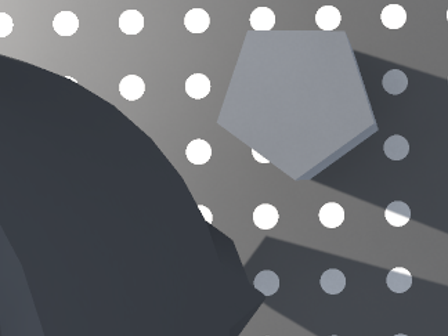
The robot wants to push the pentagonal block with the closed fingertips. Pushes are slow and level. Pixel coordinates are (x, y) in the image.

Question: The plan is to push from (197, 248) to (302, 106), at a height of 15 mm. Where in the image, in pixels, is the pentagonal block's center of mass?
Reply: (303, 102)

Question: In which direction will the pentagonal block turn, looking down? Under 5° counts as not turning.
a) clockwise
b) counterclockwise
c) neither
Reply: c
